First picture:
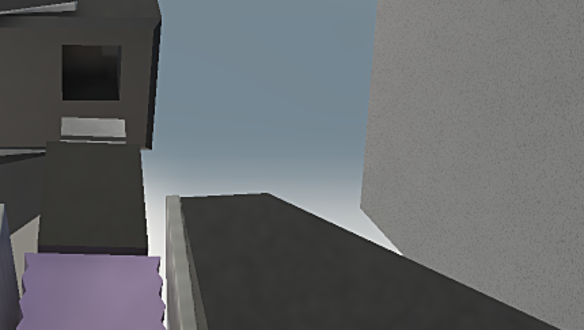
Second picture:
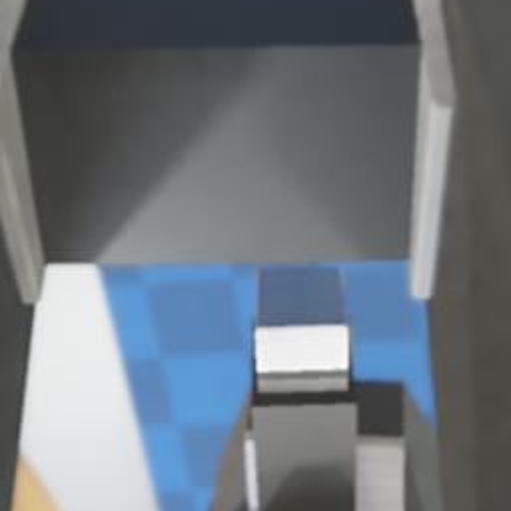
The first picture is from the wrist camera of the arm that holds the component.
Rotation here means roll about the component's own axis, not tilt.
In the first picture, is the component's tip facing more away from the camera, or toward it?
away
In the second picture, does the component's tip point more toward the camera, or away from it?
toward
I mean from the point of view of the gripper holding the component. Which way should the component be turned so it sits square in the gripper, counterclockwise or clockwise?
counterclockwise
